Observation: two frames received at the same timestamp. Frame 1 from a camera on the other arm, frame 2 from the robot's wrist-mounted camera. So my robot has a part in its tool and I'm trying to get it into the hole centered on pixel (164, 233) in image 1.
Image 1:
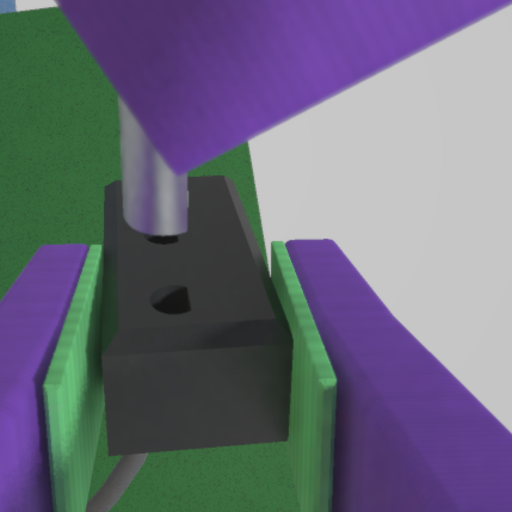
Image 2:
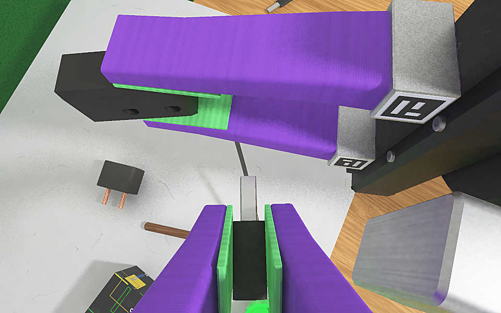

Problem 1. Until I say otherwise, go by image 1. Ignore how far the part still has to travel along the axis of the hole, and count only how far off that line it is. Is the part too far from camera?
No

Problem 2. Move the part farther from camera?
Yes

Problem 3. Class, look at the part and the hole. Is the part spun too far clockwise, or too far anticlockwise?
clockwise

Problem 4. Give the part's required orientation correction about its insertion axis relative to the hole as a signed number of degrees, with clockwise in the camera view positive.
-6°

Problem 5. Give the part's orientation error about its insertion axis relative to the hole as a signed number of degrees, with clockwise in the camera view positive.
6°
